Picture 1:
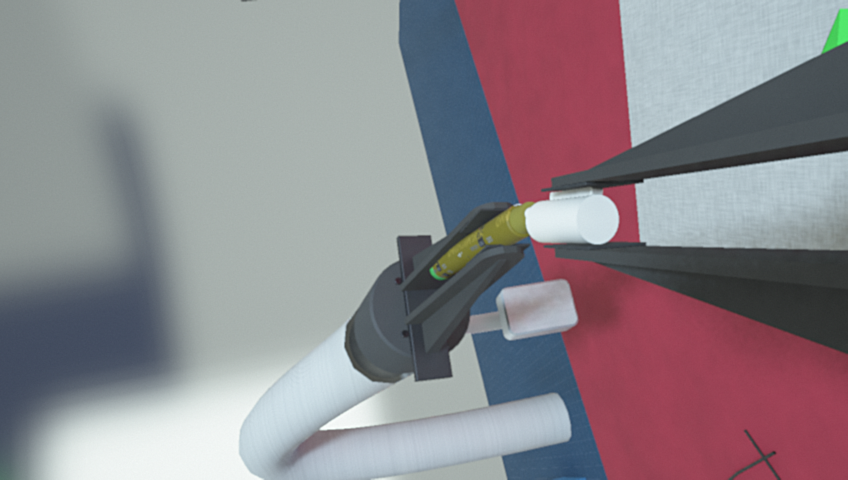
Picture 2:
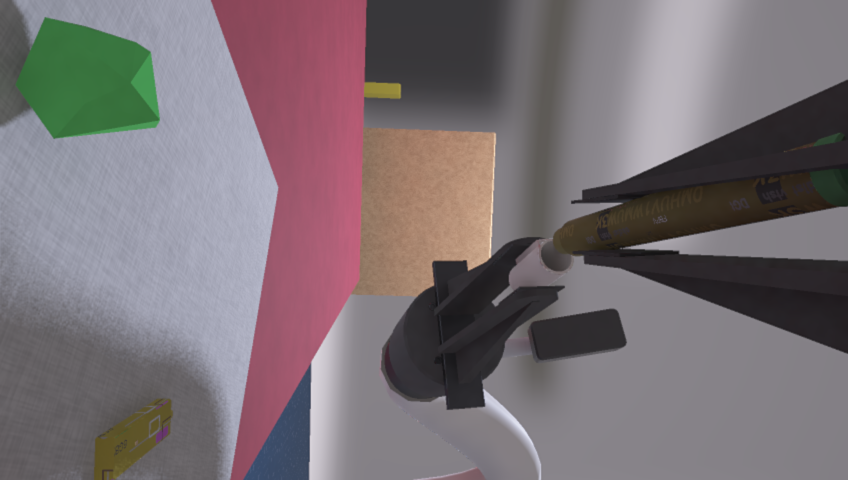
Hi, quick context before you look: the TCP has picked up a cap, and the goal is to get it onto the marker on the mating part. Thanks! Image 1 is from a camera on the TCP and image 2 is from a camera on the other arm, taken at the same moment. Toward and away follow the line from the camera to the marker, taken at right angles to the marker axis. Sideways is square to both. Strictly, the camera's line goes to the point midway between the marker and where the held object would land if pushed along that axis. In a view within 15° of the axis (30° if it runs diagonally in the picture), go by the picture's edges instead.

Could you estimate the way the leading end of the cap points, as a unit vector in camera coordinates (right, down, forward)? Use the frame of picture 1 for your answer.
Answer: [-0.30, -0.01, 0.95]
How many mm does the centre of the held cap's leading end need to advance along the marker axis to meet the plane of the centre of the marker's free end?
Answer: 2.3 mm
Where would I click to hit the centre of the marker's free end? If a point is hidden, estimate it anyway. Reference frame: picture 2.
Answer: (558, 242)
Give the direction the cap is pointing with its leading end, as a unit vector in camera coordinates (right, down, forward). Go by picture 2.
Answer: [0.21, -0.37, -0.90]
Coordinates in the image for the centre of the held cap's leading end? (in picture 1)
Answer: (544, 221)
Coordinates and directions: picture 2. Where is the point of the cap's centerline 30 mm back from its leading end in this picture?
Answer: (525, 279)
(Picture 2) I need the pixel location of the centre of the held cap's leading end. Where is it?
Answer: (556, 256)
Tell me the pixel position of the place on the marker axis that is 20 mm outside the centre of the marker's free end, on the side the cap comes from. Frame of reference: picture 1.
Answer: (568, 192)
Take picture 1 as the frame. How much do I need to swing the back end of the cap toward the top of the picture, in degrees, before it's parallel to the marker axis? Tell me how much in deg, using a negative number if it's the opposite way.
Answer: 13
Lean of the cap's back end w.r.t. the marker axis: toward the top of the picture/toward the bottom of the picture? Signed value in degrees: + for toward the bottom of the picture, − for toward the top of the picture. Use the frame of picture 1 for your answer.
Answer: 13
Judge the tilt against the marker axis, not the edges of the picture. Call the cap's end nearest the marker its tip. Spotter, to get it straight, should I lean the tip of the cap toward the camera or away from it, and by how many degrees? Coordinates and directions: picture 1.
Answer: Toward the camera, 7°
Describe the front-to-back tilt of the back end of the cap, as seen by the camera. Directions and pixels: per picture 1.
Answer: Leaning toward the camera
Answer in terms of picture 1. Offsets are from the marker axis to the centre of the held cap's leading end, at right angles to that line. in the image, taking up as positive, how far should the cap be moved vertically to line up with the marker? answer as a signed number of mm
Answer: +4.5 mm
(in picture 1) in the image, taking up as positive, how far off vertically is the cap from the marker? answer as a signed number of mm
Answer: -4.5 mm
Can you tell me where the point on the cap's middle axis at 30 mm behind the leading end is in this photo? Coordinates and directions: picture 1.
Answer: (595, 219)
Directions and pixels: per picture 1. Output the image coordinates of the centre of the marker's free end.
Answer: (538, 210)
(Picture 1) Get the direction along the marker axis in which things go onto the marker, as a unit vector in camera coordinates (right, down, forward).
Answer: [-0.29, 0.24, 0.93]
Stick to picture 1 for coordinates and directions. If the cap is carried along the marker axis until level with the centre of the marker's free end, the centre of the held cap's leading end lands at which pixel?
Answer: (540, 223)
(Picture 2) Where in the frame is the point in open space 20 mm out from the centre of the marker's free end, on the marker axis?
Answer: (534, 248)
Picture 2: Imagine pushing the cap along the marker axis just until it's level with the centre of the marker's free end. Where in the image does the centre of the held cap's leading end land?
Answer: (559, 255)
